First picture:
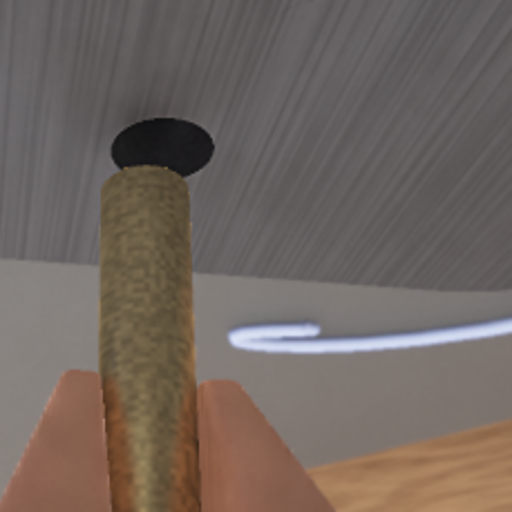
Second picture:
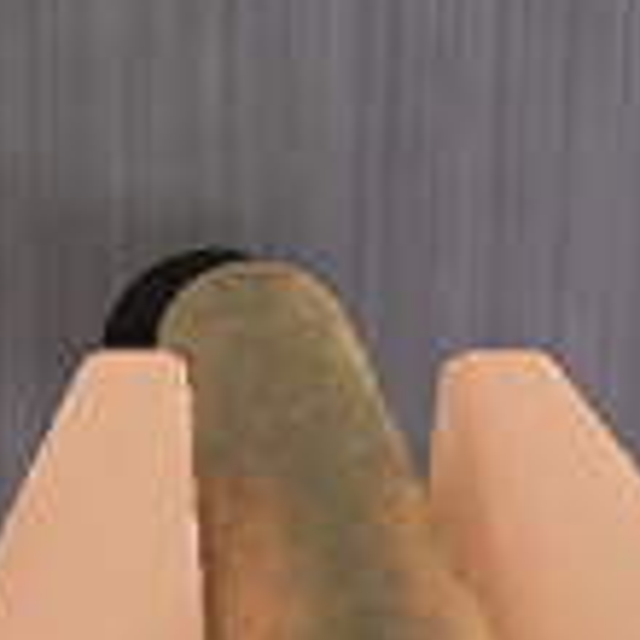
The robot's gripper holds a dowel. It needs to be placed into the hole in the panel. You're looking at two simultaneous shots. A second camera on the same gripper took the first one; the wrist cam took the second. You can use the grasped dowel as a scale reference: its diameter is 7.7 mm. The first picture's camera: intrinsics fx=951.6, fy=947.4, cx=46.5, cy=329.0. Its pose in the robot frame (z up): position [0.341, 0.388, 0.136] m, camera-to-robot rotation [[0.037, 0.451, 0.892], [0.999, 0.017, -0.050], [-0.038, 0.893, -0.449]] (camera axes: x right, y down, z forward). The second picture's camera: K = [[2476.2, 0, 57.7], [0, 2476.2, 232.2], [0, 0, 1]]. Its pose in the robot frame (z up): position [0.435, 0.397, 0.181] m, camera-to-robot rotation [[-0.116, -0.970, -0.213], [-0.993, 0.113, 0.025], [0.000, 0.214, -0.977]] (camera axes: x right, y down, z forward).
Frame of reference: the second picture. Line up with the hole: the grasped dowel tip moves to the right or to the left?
left
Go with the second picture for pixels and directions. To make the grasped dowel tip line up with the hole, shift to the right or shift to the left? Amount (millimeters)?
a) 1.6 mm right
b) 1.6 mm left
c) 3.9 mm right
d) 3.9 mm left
b
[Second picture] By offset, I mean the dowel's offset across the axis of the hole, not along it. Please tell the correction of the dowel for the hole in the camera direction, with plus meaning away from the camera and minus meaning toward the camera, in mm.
+0.7 mm
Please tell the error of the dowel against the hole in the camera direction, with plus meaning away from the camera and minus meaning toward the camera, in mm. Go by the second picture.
-0.7 mm
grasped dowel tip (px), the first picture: [144, 185]
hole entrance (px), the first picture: [162, 151]
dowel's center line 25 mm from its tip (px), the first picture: [147, 457]
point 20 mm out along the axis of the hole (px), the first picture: [166, 356]
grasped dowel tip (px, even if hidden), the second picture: [252, 351]
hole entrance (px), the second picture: [212, 357]
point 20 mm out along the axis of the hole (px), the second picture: [249, 520]
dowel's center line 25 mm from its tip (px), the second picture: [318, 575]
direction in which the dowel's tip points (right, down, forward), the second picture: [0.00, -0.21, 0.98]
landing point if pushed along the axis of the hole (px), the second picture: [246, 331]
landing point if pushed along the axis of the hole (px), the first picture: [144, 157]
